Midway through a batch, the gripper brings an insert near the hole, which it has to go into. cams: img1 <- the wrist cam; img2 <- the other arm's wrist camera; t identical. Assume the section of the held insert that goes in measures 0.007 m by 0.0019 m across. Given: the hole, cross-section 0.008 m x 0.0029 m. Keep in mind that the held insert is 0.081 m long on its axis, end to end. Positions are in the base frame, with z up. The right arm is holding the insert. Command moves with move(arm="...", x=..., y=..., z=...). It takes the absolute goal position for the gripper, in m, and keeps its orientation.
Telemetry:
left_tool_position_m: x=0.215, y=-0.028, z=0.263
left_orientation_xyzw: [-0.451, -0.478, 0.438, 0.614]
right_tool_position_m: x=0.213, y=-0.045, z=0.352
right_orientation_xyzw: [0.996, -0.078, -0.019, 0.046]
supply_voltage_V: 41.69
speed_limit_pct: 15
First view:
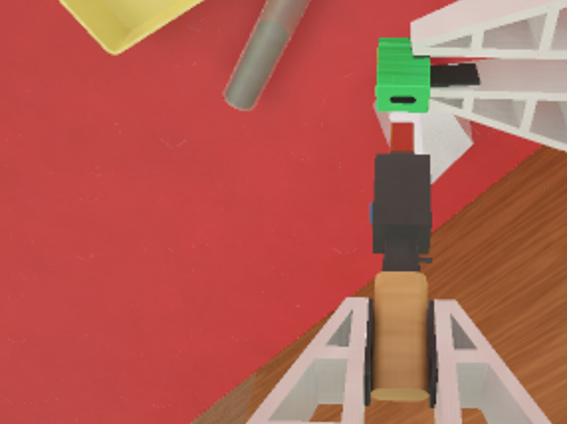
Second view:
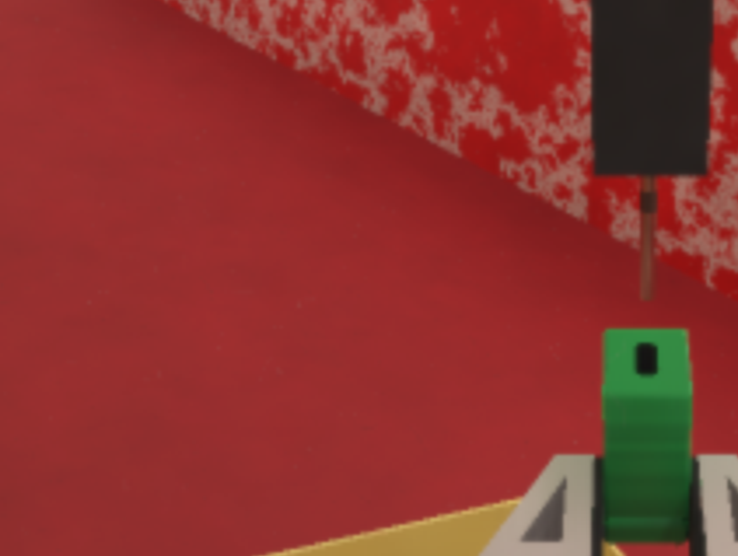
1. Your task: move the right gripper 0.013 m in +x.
move(arm="right", x=0.226, y=-0.045, z=0.352)
